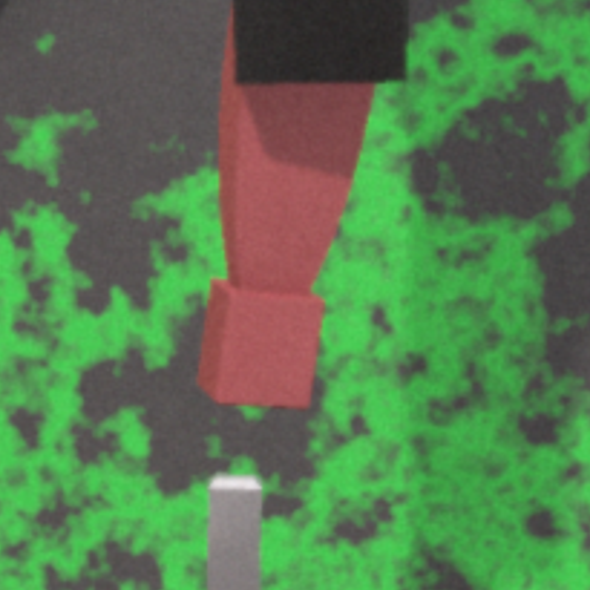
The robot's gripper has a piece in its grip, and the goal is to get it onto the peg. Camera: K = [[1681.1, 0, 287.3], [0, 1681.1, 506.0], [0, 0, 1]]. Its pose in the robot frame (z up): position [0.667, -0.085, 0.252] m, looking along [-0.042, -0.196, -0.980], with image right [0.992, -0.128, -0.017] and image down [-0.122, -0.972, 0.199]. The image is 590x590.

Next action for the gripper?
Tilt the piece's back end 7° left, pivoting on its leading end. Roll it 18° clockwise, as seen from its back end. Shift the piece 2 mm left and 2 mm towards the camera. Then guide it straight on.

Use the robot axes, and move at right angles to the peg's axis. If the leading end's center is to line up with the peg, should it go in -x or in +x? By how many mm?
-x, 2 mm

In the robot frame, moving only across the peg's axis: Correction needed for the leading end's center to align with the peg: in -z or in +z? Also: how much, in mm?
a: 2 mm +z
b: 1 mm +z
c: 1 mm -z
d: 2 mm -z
a

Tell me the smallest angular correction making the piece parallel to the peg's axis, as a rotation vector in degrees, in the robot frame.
[1, -1, 7]

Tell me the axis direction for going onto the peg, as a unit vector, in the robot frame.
[-0.15, -0.98, -0.13]

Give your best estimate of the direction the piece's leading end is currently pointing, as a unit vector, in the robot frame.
[-0.27, -0.96, -0.11]
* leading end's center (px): [252, 397]
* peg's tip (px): [235, 476]
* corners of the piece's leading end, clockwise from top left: [195, 384], [287, 390], [310, 410], [215, 405]
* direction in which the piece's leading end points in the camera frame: [-0.14, 0.94, 0.30]
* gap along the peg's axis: 7 mm
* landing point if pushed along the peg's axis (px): [251, 469]
